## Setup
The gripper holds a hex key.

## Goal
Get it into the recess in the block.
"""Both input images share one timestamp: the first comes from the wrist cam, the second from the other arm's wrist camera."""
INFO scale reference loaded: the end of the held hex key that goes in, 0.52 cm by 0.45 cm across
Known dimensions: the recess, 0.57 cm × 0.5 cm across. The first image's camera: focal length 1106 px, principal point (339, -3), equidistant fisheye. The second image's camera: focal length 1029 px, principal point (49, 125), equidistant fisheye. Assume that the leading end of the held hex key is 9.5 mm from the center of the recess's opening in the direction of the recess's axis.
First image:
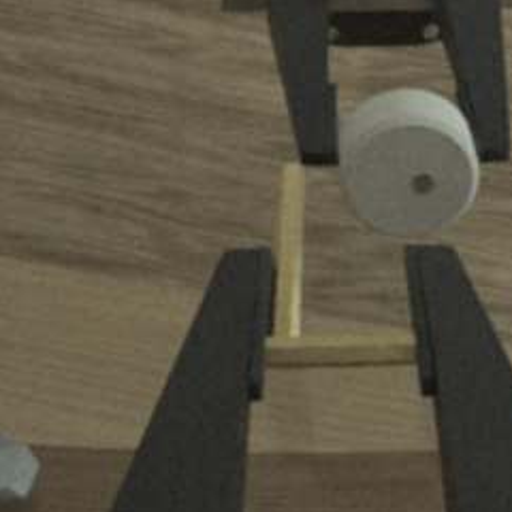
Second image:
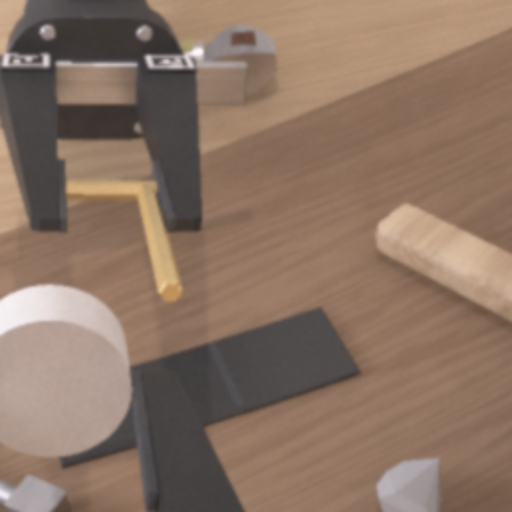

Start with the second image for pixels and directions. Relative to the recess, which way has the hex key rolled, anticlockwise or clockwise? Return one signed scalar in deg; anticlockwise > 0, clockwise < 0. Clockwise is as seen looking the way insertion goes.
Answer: 1
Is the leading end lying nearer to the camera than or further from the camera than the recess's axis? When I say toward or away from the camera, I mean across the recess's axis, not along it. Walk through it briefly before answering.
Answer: The second image: leading end at (171, 292), recess at (36, 352)
The first image: leading end at (292, 171), recess at (422, 184)
Let g be the gap along the axis, d the offset away from the second image's camera, and s the offset to the right in the second image
s ≈ 29.1 mm
In the second image it looks 13.1 mm out along the axis: 0.51 g - 0.85 d + 0.12 s = 13.1
In the first image it looks -7.0 mm out along the axis: 0.49 g + 0.84 d - 0.24 s = -7.0
Solving: g = 9.5 mm, d = -5.6 mm
Answer: Nearer
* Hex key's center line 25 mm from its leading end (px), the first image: (288, 235)
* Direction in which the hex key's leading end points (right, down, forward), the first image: [-0.01, -0.34, 0.94]
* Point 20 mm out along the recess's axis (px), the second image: (37, 307)
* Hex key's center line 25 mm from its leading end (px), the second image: (159, 245)
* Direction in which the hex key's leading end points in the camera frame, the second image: [0.00, 0.29, -0.96]
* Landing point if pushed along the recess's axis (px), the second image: (176, 313)
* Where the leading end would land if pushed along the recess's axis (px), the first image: (293, 151)
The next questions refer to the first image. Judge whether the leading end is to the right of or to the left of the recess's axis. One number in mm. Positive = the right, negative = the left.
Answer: -27.8
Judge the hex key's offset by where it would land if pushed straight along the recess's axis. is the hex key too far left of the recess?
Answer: yes
